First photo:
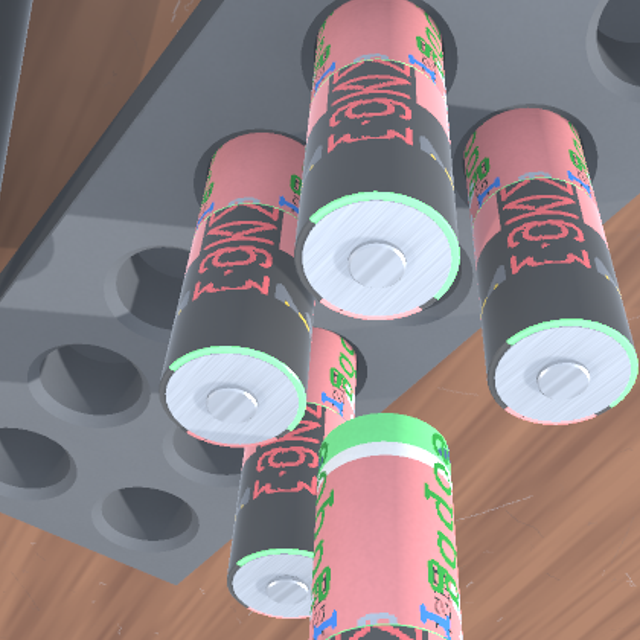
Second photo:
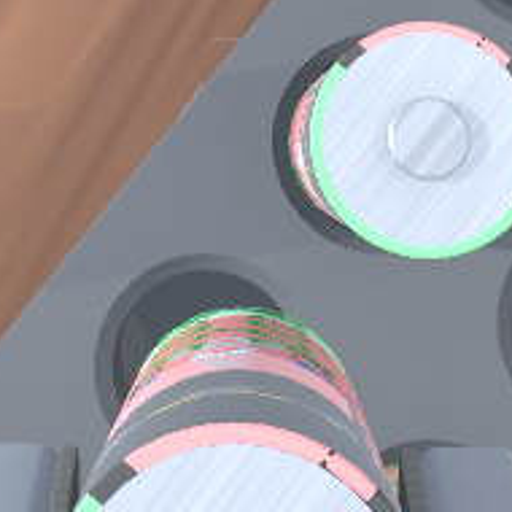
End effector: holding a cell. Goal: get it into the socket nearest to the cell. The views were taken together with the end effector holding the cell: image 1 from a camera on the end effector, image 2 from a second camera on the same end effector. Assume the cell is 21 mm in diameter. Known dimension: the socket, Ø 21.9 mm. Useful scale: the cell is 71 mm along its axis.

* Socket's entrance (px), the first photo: (406, 277)
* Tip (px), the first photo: (384, 455)
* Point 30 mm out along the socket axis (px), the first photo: (408, 390)
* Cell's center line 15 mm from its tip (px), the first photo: (384, 533)
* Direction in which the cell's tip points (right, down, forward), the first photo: [-0.01, -0.64, 0.77]
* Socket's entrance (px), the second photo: (205, 367)
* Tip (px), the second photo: (243, 423)
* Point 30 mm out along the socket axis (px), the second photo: (200, 402)
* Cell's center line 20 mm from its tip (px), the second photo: (241, 462)
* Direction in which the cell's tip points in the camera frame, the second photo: [0.04, 0.15, 0.99]
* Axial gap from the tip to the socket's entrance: 44.4 mm
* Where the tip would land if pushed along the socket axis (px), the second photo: (241, 367)
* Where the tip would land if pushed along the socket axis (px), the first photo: (384, 277)

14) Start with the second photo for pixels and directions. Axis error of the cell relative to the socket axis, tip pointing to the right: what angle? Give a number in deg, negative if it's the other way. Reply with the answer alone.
0.5

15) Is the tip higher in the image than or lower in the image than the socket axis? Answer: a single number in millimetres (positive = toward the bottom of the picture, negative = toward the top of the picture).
0.0

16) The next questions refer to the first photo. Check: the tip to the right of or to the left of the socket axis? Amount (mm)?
4.2 mm left

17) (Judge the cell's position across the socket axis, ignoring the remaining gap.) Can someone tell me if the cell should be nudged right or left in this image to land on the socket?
It should be nudged right.
